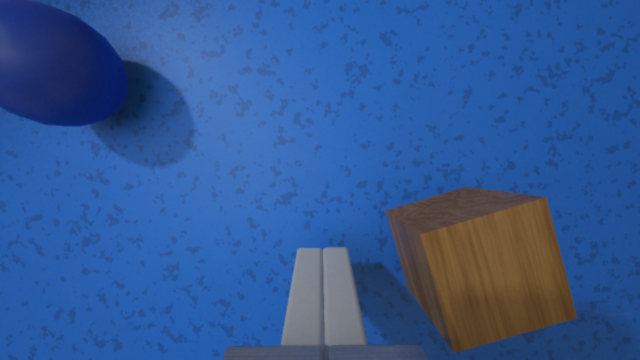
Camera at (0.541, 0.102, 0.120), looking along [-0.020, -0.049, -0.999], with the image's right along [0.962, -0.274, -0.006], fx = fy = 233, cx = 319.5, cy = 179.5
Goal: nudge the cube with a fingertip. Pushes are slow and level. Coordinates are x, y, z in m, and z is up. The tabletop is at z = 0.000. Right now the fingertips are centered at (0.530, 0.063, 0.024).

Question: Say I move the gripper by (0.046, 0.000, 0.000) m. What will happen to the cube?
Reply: It slides, and turns clockwise by about 20° (seen from above).

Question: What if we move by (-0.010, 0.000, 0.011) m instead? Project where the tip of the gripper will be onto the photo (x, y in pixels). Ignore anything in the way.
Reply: (298, 281)

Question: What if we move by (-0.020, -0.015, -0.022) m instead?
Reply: (292, 282)

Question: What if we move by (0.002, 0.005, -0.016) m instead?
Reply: (322, 238)

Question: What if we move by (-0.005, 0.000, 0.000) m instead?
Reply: (310, 266)
